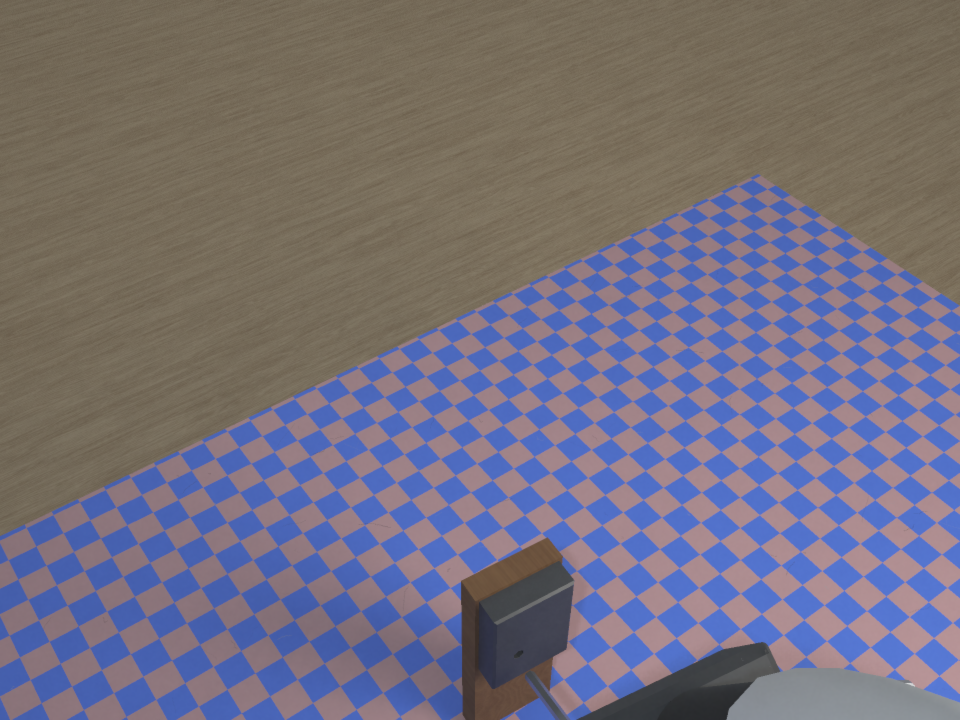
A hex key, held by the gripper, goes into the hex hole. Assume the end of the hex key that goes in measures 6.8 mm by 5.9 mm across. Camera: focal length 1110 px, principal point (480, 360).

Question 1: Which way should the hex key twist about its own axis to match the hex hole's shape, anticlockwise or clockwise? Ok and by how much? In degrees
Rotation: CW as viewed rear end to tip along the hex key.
Hard to tell from this view: somewhere between 20 degrees clockwise and 21 degrees anticlockwise. I'd look again from closer, or from another side.
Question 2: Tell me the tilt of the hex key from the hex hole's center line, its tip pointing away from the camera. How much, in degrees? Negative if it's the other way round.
+20
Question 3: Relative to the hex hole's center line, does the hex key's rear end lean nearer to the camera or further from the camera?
Nearer
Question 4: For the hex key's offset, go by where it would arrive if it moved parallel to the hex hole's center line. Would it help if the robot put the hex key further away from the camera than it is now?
No
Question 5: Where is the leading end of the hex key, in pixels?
(529, 674)
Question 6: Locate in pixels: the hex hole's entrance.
(518, 654)
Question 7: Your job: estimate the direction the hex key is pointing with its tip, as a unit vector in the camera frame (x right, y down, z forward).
[-0.42, -0.37, 0.83]
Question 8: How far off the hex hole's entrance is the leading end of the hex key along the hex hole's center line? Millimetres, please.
11.6 mm
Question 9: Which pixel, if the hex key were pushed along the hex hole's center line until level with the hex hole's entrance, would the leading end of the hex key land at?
(518, 659)
